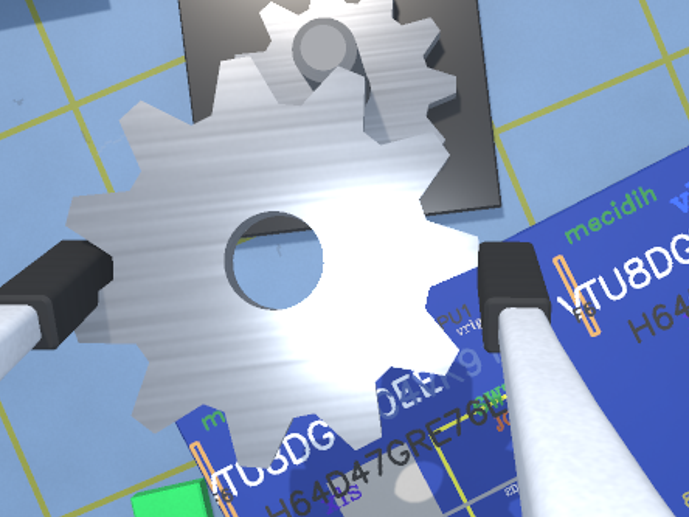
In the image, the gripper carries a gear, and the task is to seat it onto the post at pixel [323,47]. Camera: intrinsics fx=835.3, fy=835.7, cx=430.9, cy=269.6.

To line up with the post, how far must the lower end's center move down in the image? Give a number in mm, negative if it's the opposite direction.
-42.4
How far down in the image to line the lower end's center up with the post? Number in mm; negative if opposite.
-42.4
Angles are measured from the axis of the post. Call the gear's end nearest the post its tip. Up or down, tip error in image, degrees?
Down 2.4°
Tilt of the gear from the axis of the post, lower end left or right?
Left
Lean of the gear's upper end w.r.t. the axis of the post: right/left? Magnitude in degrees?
Right, 3.2 degrees
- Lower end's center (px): x=280, y=262
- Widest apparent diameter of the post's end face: 46 px
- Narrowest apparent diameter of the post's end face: 45 px
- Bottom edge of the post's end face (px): x=323, y=70
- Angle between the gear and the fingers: 22.7 degrees
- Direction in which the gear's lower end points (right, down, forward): [-0.06, 0.02, 1.00]
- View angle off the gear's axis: 6.8 degrees
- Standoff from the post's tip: 45.8 mm
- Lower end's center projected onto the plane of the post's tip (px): x=319, y=260
